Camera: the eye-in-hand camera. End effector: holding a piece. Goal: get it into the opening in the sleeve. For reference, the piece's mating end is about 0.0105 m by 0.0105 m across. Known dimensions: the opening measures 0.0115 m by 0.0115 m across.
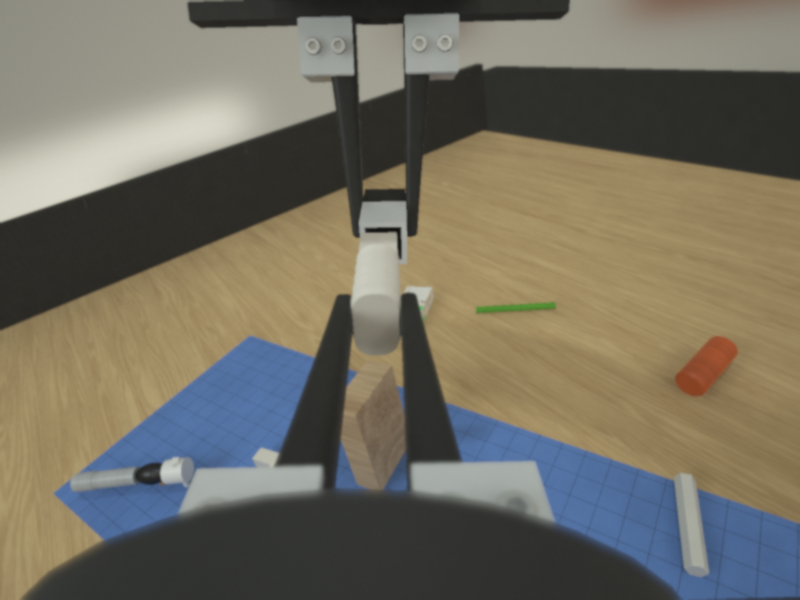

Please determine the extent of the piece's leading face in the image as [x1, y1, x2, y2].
[362, 232, 396, 263]
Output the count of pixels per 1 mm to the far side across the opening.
2.7
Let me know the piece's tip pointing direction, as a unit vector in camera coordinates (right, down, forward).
[-0.02, -0.51, 0.86]
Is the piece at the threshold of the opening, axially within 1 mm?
No
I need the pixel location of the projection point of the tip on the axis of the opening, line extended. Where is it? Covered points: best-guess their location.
(382, 266)
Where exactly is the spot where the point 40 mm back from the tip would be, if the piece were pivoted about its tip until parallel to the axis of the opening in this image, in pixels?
(373, 325)
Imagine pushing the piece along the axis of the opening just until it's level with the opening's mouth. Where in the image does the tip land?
(381, 227)
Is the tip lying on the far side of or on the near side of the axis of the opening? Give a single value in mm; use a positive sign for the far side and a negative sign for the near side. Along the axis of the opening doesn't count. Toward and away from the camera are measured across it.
-6.0
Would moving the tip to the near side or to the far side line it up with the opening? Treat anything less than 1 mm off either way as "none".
Far side
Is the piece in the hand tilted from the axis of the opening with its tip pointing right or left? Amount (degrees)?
Left, 0.9 deg
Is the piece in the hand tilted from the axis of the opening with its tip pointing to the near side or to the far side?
Far side
